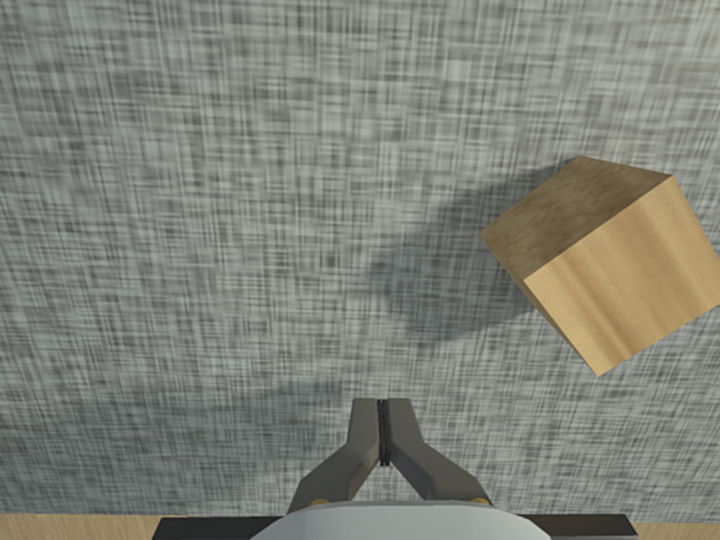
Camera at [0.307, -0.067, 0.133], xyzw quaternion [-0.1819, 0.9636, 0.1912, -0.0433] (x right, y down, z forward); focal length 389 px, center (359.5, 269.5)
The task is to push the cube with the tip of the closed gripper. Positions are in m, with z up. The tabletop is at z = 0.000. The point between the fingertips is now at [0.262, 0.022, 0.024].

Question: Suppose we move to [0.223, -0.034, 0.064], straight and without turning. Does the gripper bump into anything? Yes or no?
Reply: No
